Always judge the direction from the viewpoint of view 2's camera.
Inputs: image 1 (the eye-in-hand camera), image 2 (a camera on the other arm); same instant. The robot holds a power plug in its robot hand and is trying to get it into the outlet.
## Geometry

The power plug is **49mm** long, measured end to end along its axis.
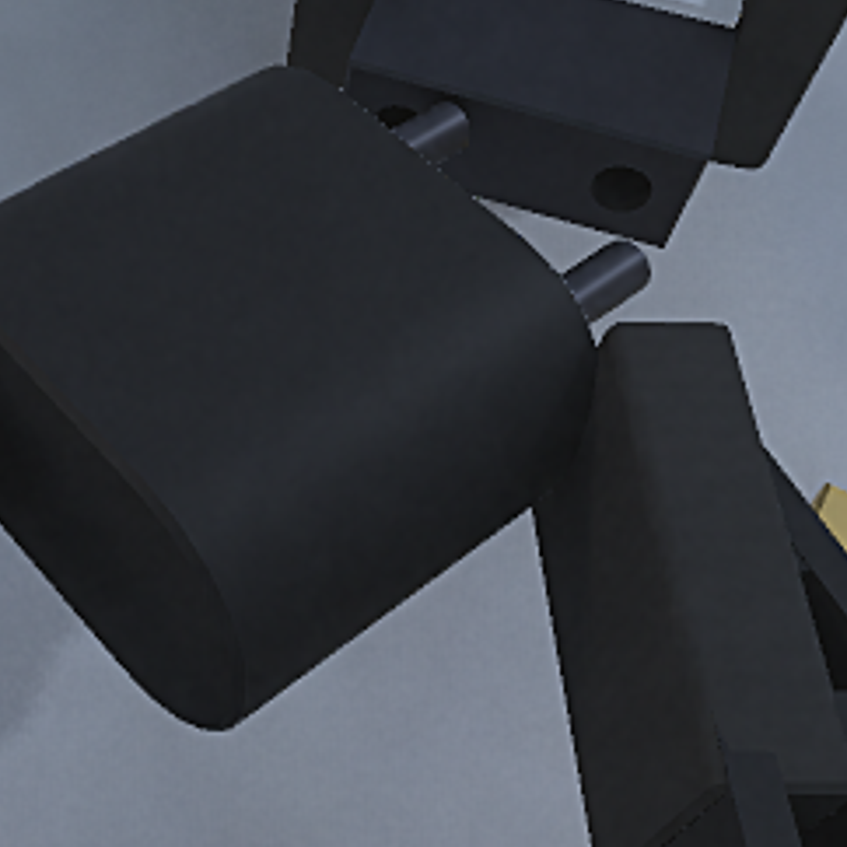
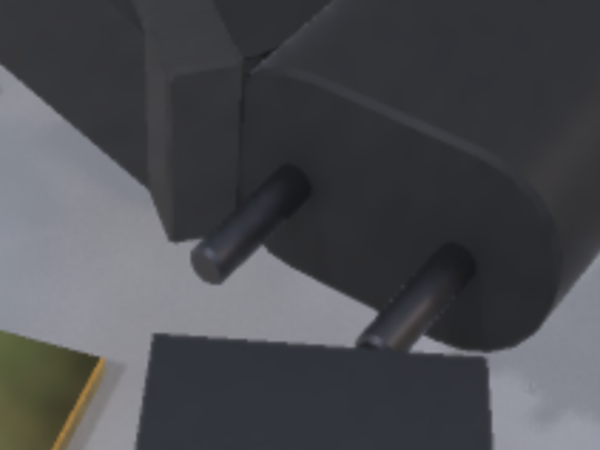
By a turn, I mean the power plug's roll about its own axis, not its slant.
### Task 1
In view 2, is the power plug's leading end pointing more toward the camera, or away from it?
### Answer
Toward

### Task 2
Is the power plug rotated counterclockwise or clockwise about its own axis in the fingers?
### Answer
Counterclockwise
